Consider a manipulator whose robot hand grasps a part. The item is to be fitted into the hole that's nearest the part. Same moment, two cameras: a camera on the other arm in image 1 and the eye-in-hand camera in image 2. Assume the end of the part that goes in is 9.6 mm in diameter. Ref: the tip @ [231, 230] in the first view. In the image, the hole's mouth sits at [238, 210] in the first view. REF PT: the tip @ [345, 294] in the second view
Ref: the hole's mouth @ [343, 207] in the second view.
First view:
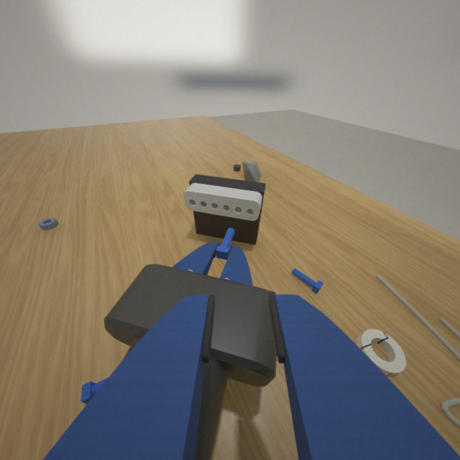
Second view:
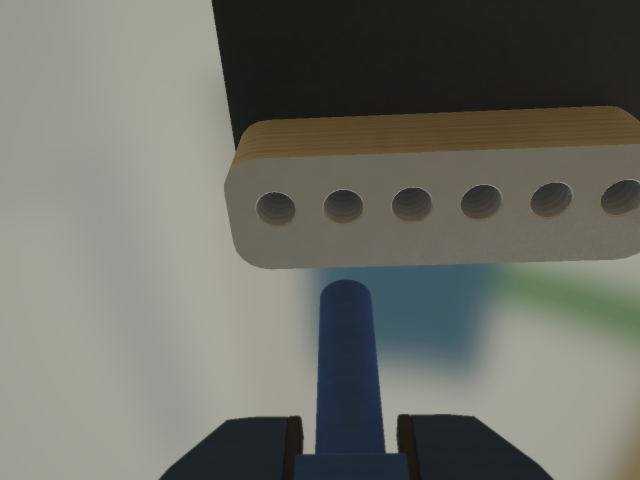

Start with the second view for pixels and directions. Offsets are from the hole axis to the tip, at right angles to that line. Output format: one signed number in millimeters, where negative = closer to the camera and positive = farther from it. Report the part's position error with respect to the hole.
-5

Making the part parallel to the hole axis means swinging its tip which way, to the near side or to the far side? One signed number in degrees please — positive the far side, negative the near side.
0
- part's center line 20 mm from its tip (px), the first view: [227, 240]
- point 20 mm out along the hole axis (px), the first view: [234, 218]
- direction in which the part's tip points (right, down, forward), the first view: [0.25, -0.64, 0.73]
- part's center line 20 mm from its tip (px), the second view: [348, 379]
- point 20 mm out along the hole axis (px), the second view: [344, 254]
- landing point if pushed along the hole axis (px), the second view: [342, 192]
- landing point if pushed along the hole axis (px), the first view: [238, 212]
